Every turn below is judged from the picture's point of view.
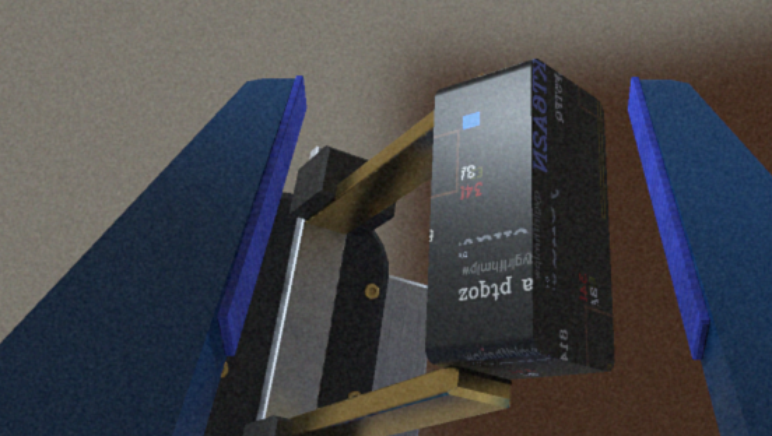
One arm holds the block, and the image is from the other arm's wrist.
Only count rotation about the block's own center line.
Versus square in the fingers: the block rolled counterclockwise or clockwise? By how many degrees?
Counterclockwise, 7 degrees
